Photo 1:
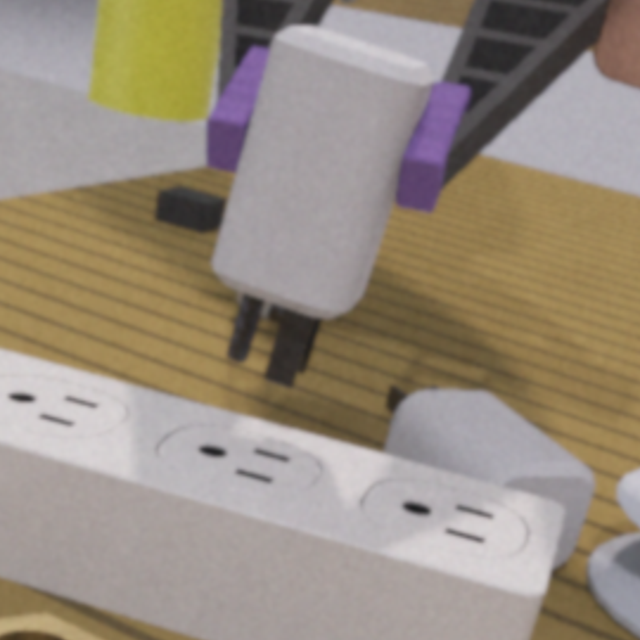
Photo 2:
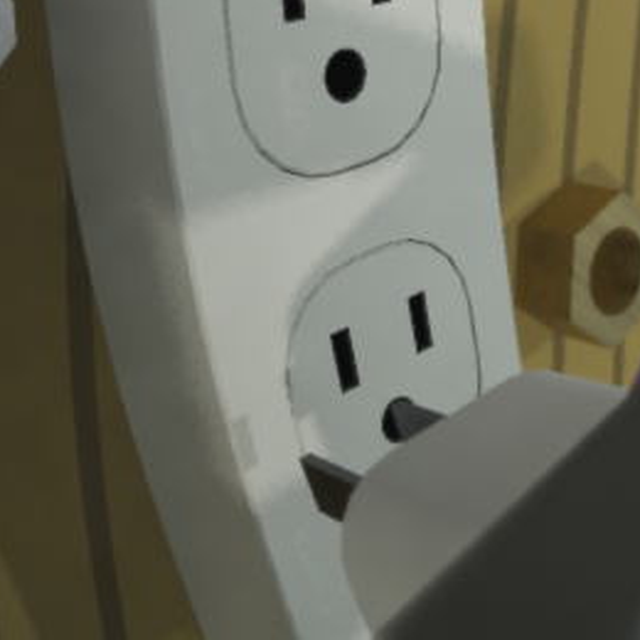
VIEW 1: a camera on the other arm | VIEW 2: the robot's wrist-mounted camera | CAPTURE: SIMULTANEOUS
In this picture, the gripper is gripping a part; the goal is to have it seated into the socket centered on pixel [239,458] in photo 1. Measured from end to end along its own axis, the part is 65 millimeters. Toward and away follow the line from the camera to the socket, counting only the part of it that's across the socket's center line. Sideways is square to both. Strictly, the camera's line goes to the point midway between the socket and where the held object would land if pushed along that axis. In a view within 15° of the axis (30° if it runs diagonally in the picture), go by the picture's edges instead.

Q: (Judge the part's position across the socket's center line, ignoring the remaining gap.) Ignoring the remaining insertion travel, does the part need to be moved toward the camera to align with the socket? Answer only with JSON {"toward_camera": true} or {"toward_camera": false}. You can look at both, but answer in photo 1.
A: {"toward_camera": true}
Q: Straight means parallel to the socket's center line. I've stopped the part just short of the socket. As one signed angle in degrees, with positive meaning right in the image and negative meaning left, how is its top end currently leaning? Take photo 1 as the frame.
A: 7°
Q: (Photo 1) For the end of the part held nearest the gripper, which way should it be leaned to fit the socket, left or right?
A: left
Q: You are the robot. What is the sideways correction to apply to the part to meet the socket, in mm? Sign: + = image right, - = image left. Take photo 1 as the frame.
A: -1 mm
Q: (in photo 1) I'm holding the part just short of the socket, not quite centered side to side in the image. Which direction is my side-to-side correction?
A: Leftward.
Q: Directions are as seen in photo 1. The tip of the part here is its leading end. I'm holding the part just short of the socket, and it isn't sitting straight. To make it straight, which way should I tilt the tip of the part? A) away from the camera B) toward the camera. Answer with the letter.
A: A
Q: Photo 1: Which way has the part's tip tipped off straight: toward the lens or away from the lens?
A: Toward the lens, by 2°.
